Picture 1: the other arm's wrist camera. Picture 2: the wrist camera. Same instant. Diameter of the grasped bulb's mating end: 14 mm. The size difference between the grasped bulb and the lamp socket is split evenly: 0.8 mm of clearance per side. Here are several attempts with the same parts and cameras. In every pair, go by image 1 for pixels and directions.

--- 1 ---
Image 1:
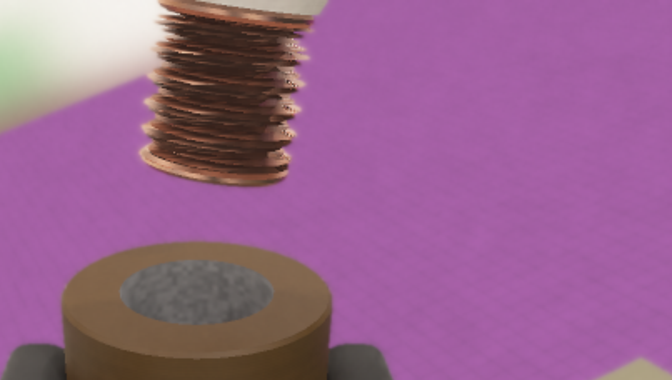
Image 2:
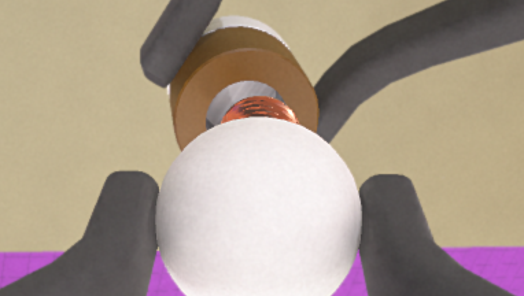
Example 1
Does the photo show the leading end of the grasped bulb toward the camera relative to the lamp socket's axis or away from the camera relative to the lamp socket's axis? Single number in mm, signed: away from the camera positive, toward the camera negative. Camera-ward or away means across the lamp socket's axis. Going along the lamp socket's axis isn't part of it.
-2.6

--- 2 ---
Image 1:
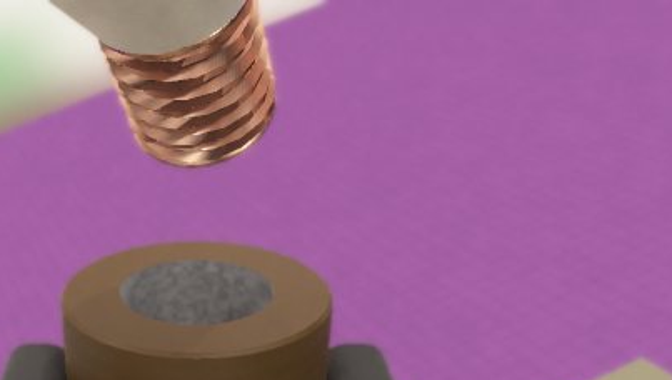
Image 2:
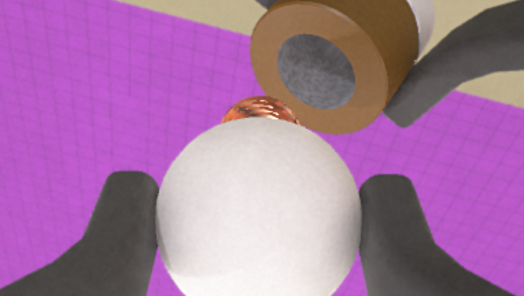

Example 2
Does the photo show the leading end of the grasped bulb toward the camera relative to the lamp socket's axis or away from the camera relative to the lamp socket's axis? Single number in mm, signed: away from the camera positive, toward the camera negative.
2.9
